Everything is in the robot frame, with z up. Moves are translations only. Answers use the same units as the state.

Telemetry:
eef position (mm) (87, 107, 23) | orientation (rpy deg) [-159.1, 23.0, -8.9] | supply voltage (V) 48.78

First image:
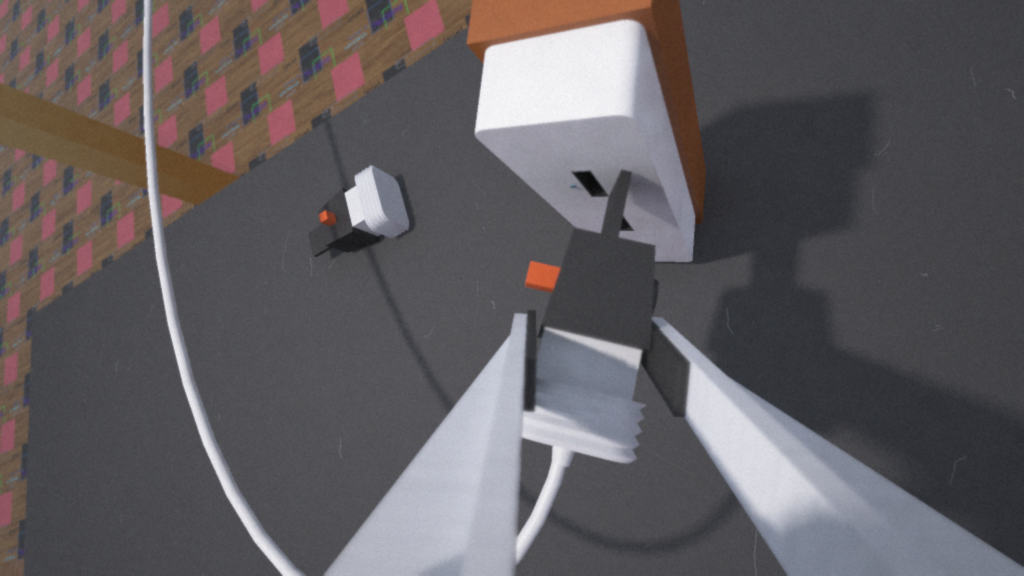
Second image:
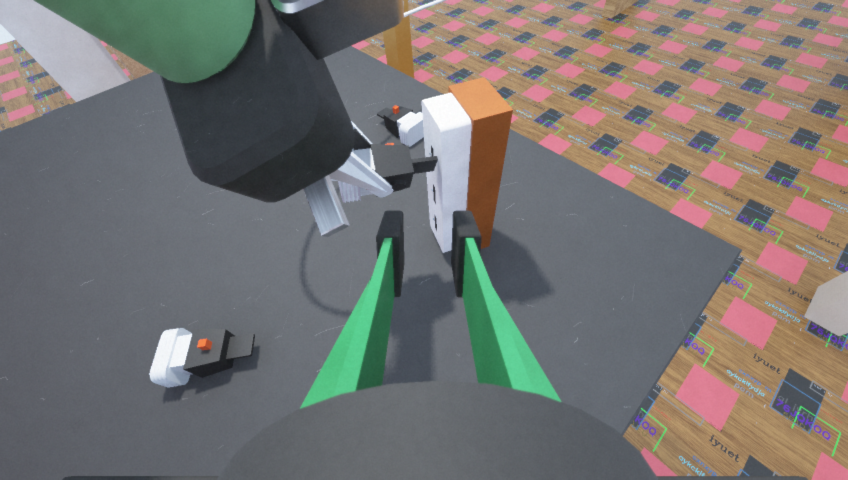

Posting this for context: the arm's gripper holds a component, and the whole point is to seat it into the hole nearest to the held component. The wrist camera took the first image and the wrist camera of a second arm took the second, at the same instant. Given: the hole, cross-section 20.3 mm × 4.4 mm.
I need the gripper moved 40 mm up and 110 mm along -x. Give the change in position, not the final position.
(-110, 0, 40)
